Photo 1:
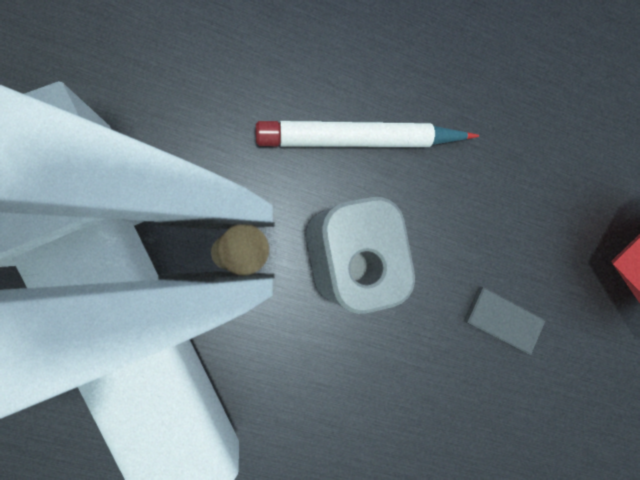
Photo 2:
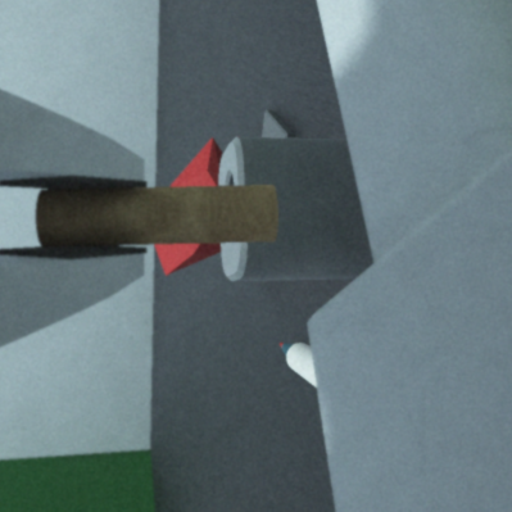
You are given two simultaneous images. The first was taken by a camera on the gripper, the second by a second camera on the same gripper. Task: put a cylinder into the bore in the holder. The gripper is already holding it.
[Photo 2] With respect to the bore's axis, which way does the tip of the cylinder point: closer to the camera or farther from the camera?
Closer
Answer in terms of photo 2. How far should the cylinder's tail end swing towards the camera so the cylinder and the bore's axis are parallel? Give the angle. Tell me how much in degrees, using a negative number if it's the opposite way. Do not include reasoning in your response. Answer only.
6
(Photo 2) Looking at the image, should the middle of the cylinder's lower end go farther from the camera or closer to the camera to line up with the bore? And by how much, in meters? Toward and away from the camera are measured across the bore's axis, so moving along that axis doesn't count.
Farther, 0.0411 m
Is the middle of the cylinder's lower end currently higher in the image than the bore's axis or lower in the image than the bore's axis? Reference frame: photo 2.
Lower
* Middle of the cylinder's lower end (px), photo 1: (228, 252)
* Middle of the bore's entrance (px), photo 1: (367, 268)
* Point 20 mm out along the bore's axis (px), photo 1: (390, 271)
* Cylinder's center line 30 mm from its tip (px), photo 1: (239, 250)
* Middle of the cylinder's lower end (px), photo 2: (273, 213)
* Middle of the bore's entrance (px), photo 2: (229, 194)
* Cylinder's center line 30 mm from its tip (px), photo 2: (96, 217)
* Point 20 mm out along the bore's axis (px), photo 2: (147, 193)
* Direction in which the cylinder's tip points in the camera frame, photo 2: [1.00, -0.02, 0.05]
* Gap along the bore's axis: 0.0007 m
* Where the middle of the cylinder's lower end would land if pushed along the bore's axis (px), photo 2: (276, 213)
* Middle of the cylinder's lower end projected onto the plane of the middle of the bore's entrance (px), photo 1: (229, 252)
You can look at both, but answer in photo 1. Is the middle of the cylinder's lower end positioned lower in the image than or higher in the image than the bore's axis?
Higher
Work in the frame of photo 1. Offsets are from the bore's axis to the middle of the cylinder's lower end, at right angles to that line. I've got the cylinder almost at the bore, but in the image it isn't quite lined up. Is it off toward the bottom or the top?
top
